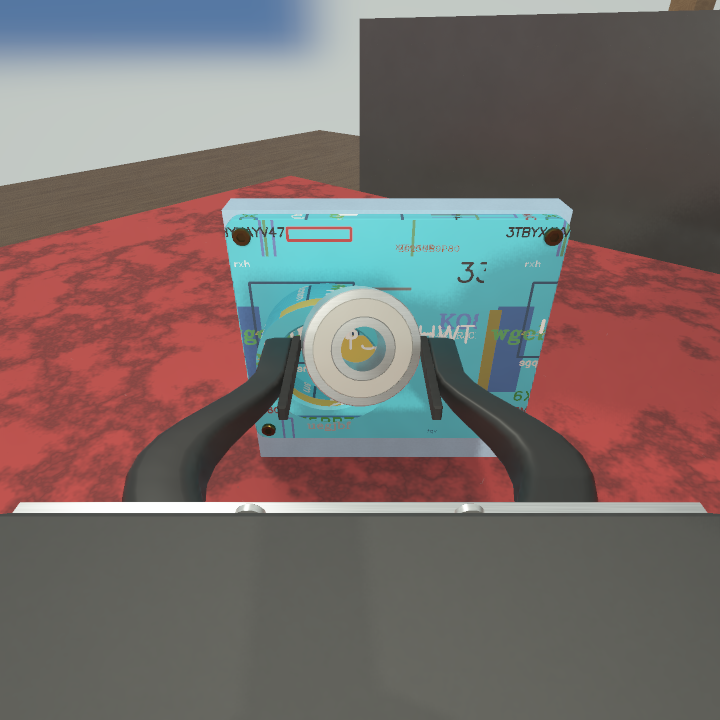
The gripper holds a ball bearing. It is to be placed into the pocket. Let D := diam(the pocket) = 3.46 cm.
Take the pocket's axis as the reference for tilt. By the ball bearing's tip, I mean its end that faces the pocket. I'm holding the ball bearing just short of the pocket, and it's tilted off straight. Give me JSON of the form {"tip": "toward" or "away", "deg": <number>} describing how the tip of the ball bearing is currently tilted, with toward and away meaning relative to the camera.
{"tip": "away", "deg": 22}

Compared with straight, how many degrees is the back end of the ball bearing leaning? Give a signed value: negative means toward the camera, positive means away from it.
-22°

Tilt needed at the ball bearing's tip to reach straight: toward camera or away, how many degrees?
Toward, 22°

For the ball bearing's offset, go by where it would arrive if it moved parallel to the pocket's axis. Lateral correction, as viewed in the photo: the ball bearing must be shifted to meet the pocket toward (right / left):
Left

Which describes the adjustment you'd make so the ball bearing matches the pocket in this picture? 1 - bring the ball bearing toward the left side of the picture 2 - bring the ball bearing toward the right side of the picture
1

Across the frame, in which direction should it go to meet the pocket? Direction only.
left

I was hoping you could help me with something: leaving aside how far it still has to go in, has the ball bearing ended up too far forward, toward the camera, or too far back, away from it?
forward

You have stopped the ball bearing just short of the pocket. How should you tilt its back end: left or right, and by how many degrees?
Left, 9°

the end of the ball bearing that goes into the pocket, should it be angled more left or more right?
right
